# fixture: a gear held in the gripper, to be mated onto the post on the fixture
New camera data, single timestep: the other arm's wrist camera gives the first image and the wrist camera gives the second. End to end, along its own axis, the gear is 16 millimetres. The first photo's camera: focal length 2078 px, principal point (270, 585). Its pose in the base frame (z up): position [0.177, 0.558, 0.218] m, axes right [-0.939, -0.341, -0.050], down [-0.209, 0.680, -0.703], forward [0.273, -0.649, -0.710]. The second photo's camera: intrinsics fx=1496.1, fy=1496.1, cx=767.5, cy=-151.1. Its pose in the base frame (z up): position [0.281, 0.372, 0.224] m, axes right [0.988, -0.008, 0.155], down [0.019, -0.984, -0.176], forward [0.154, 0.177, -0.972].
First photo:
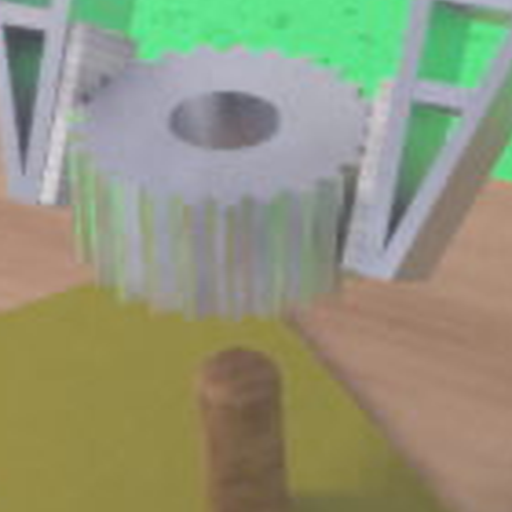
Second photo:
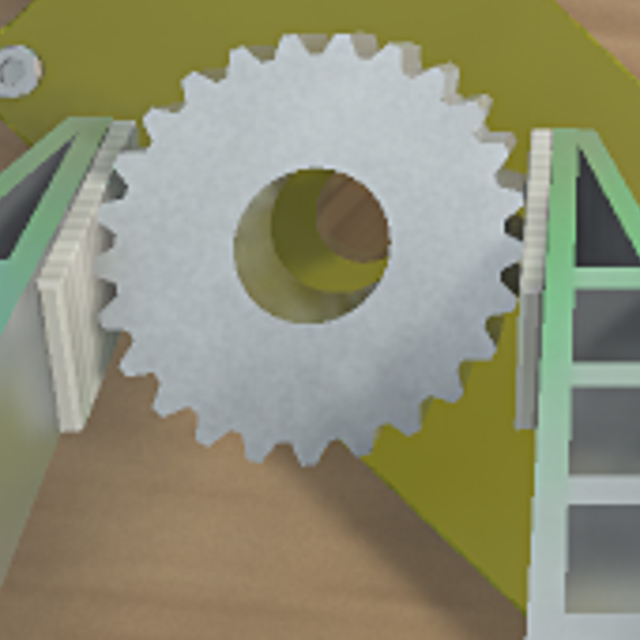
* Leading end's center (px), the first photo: (226, 234)
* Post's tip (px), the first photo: (236, 368)
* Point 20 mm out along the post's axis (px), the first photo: (227, 244)
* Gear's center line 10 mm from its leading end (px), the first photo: (225, 164)
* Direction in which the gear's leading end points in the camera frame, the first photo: [0.00, 0.74, 0.68]
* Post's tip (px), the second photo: (365, 211)
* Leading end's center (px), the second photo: (341, 222)
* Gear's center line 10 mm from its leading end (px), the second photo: (324, 236)
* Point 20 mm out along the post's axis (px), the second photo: (344, 223)
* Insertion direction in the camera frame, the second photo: [-0.15, 0.18, 0.97]
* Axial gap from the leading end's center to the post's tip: 21.6 mm
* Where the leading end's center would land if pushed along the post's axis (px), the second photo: (364, 209)
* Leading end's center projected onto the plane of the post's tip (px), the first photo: (237, 369)
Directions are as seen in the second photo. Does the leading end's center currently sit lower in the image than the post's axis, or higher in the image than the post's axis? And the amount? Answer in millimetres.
0.2 mm higher
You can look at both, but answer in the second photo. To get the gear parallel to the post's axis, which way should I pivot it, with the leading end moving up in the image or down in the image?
Down
